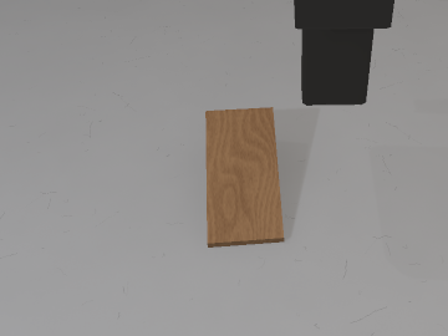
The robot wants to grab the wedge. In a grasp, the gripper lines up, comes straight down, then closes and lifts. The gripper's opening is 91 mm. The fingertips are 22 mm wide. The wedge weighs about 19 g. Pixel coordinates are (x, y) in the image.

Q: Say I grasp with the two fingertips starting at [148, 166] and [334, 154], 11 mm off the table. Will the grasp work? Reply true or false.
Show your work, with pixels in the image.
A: Way in: clear.
The fingers overlap it by 7 mm from their tips.
Width at the pads: 33 mm
Once gripped, the pads press on it head-on.
Weight: about 19 g
Center of mass: [242, 165], 0 mm horizontally from the middle of where it's gripped
The pads can hold that.
Answer: true
